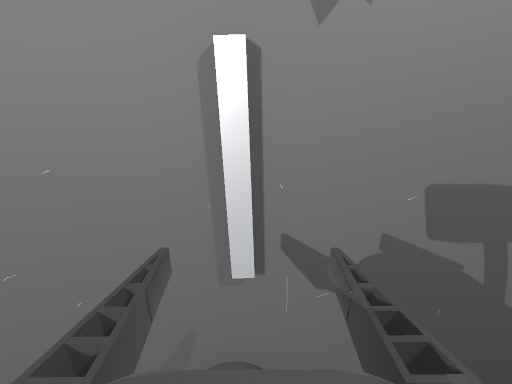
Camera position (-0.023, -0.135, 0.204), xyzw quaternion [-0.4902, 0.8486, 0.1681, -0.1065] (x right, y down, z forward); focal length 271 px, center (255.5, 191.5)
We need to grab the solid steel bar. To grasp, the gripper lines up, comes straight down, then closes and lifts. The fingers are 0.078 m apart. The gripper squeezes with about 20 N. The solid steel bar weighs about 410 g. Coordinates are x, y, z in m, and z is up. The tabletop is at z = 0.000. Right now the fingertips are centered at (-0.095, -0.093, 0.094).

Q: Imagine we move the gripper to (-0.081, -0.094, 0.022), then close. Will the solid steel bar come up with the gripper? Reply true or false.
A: false

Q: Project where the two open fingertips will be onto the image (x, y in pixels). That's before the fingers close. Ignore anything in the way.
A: (187, 183) and (295, 184)

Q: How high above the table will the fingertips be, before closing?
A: 0.022 m

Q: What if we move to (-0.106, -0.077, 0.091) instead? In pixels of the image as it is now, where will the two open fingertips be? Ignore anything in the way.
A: (160, 284) and (307, 284)

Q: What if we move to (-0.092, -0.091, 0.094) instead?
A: (164, 257) and (323, 257)

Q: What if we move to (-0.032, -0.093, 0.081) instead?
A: (94, 143) and (266, 145)

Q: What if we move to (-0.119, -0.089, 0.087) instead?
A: (194, 286) and (335, 286)
